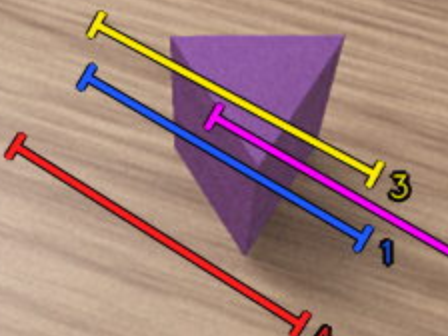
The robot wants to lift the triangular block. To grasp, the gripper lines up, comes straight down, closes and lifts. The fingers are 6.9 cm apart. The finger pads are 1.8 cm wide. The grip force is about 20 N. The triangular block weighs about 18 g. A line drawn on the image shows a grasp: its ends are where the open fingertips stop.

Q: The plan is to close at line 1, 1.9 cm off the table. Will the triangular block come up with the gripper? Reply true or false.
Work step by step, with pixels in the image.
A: Open fingertips: (86, 77) and (363, 238)
Way in: clear.
The fingers overlap it by 2.3 cm from their tips.
Width at the pads: 2.8 cm
Once gripped, the pads press on it head-on.
Weight: about 18 g
Center of mass: (250, 135), 0.6 cm horizontally from the middle of where it's gripped
The pads can hold that.
Answer: true
